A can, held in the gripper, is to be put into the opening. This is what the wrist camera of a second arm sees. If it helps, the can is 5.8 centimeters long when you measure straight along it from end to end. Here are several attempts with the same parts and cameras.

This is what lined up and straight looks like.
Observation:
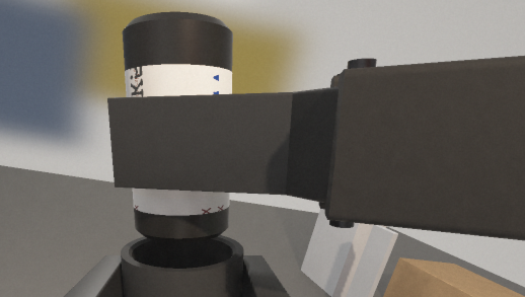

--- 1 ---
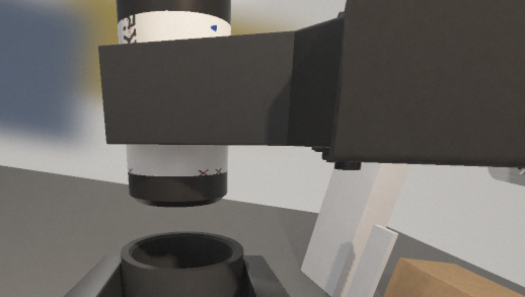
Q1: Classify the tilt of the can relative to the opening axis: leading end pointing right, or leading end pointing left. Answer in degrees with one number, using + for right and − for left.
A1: 0
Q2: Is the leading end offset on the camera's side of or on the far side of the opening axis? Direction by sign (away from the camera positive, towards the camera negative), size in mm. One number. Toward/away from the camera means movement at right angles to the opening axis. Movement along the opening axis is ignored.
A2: -1.3
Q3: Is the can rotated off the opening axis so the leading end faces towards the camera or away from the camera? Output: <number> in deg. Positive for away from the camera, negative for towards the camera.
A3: 0
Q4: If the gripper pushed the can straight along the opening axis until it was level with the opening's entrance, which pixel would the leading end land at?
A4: (180, 249)
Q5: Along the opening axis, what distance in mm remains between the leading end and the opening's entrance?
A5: 17.0 mm

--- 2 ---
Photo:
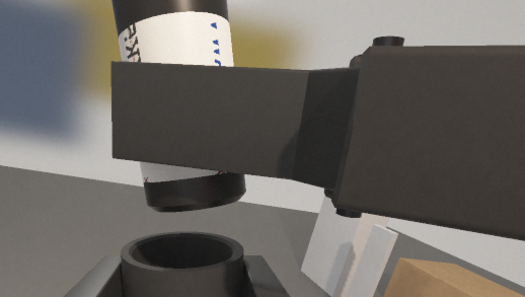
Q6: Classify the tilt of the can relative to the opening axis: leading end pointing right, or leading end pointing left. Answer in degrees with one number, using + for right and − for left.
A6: 7
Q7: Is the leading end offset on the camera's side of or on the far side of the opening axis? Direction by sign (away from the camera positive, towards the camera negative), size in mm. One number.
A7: -4.6
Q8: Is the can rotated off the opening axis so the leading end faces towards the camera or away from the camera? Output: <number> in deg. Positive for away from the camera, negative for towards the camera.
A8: -4
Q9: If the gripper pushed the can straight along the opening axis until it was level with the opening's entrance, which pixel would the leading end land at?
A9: (197, 252)
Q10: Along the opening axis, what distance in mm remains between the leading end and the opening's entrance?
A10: 16.0 mm

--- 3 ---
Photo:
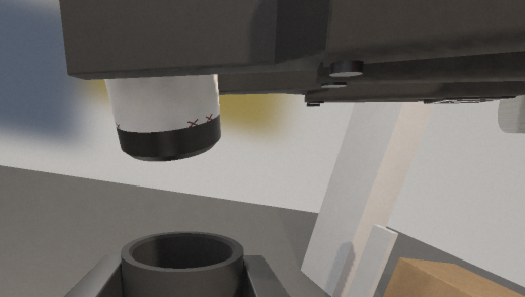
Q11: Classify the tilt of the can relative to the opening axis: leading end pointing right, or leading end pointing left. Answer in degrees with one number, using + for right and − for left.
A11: 7
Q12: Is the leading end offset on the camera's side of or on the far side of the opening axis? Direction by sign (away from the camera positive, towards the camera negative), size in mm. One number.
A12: 1.0
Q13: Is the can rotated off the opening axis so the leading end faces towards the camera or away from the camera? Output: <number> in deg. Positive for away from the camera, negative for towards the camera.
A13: 15
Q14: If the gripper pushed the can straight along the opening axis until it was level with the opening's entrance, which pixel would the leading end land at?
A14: (174, 247)
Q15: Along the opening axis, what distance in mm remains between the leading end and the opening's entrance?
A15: 32.8 mm

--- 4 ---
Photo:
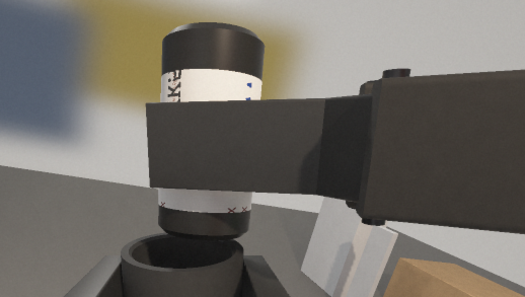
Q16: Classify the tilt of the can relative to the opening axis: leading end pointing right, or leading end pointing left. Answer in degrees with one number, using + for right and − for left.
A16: -3
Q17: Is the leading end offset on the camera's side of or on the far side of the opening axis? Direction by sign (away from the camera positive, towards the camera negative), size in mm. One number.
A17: 2.6
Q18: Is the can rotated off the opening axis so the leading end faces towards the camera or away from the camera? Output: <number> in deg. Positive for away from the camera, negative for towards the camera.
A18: -4
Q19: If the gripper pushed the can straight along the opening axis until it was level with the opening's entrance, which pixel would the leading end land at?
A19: (203, 245)
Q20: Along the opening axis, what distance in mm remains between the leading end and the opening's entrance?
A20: 5.1 mm

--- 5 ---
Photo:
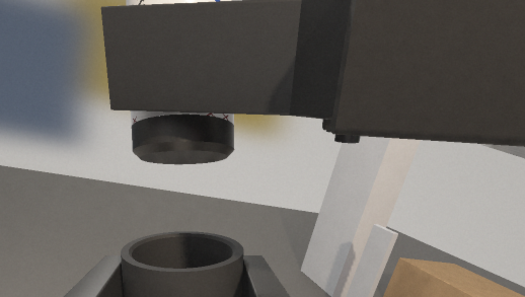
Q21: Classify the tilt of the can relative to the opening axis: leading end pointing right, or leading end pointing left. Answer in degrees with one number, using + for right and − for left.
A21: 1
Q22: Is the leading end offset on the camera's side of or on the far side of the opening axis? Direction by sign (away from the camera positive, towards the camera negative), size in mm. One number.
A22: -2.1
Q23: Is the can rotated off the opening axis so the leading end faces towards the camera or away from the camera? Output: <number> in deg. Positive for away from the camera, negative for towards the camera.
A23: -13
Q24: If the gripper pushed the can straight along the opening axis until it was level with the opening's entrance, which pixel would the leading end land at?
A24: (185, 250)
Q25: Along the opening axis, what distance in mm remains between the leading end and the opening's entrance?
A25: 29.4 mm
